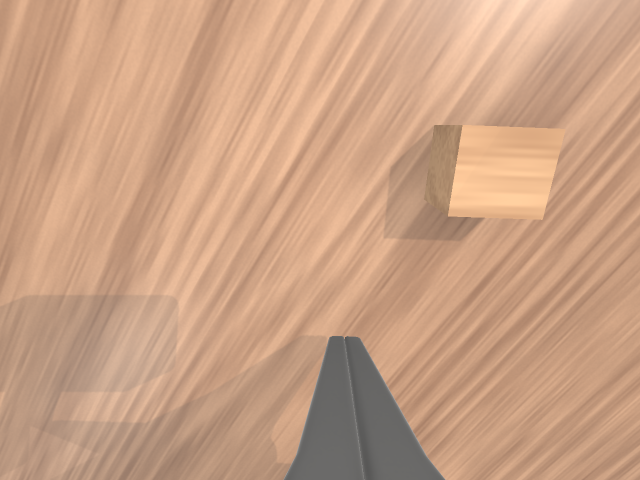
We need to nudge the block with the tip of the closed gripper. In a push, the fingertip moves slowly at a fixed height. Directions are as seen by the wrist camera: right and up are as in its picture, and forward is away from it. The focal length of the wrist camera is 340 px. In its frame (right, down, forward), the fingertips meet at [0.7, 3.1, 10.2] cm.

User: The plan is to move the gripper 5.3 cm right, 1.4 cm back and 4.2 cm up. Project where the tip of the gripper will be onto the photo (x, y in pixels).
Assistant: [552, 195]

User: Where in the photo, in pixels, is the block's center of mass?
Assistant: [484, 169]

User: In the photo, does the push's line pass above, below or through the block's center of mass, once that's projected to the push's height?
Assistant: Below it

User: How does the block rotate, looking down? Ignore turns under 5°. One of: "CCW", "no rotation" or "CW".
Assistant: CCW
